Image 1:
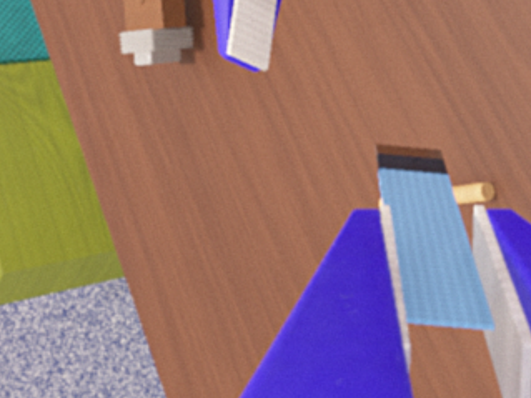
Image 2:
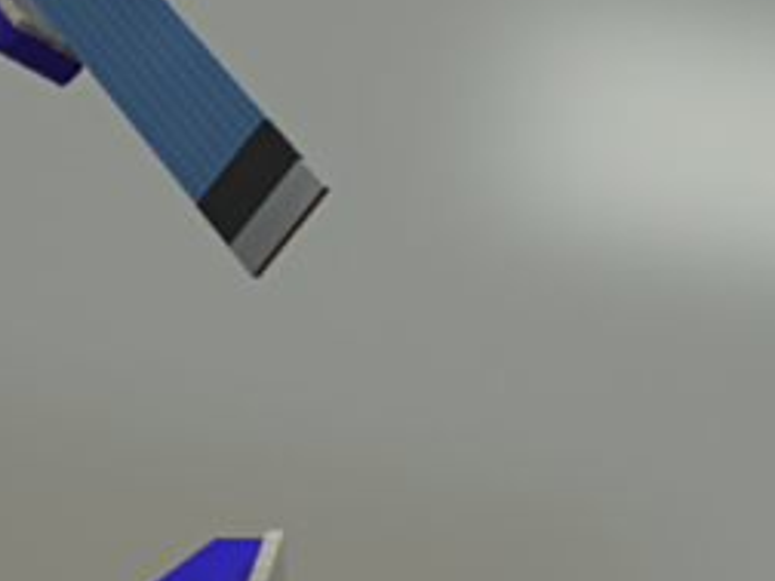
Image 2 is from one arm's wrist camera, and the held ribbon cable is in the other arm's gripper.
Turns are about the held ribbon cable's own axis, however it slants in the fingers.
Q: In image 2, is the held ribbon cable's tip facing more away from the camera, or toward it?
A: Toward
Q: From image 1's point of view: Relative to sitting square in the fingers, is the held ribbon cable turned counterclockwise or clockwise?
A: Clockwise
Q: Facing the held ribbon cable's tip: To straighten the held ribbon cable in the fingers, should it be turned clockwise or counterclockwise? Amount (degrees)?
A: 6° clockwise
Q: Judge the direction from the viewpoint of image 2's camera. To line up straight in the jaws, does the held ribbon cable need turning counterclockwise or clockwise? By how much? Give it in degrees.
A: 6° clockwise
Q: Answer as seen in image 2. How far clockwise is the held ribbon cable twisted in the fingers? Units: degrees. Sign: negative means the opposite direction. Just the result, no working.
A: -6
